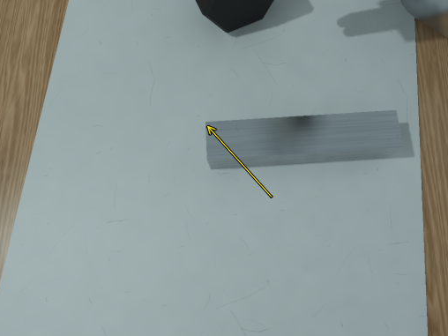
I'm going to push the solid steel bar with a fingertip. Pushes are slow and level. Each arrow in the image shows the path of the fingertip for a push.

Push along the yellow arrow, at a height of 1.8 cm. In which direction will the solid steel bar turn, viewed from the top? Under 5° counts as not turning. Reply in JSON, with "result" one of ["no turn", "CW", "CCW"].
{"result": "CW"}
